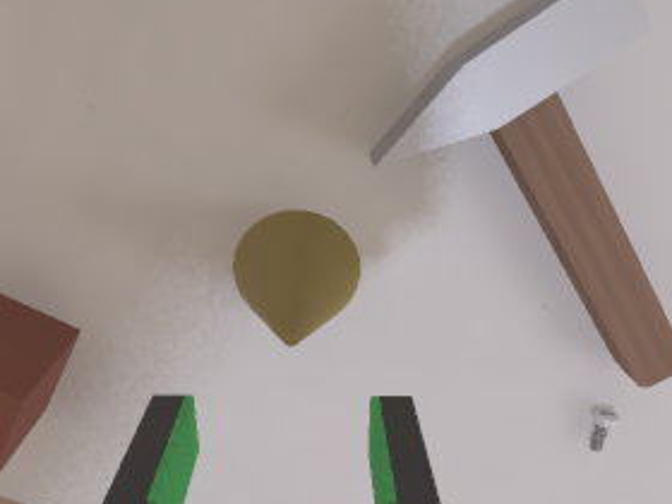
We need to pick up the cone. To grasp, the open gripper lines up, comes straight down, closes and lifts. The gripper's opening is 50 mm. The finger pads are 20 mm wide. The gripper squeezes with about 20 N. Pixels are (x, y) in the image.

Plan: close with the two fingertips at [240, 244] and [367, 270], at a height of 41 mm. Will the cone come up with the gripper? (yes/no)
no
